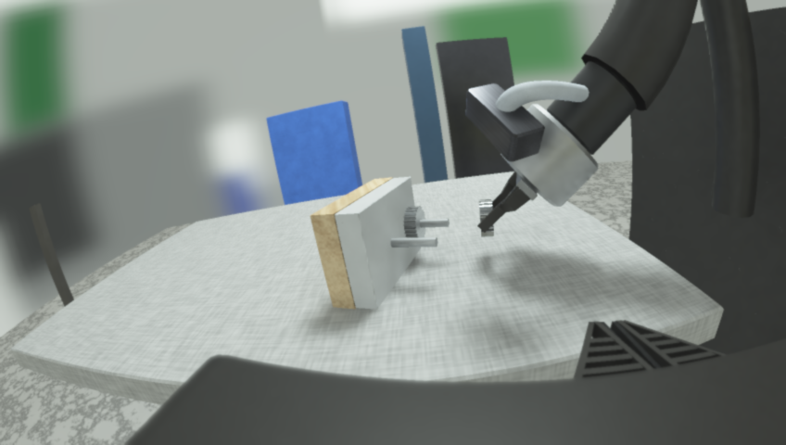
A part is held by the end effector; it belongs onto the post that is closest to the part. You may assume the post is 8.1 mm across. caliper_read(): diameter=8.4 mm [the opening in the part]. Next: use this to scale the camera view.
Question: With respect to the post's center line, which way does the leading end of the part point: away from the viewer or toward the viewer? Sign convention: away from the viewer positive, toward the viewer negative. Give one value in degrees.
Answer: -8
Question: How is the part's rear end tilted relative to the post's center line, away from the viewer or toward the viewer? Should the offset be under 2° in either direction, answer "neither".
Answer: Away
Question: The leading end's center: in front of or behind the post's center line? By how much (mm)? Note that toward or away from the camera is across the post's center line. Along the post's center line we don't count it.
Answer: Can't tell exactly from this view: somewhere between 12.0 mm in front and 6.0 mm behind. A closer look or another angle would help.
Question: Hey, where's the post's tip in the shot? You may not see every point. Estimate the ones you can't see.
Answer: [448, 222]
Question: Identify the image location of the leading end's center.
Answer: [480, 218]
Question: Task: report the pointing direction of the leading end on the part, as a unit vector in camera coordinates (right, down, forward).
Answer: [-0.97, 0.06, 0.25]
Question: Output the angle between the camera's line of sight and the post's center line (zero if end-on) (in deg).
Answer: 77°
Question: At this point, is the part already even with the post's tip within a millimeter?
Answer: No
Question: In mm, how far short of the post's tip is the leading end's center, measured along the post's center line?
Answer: 30.5 mm
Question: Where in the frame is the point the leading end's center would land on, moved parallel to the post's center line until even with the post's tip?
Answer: [448, 219]
